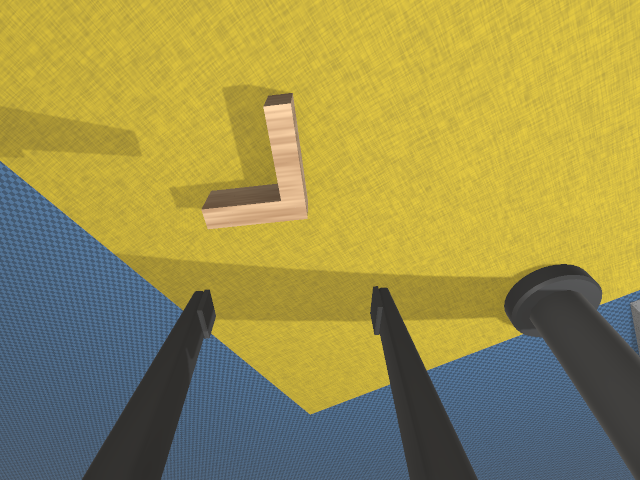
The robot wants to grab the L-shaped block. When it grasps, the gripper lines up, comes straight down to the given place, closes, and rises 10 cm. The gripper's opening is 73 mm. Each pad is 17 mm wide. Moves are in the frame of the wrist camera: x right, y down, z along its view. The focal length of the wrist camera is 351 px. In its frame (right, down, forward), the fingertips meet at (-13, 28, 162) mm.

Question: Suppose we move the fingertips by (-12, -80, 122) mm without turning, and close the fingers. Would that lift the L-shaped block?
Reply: Yes.

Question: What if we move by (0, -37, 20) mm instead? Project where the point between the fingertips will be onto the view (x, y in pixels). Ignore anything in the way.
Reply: (295, 223)

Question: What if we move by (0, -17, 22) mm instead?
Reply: (295, 260)

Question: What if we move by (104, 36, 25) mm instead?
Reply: (491, 360)
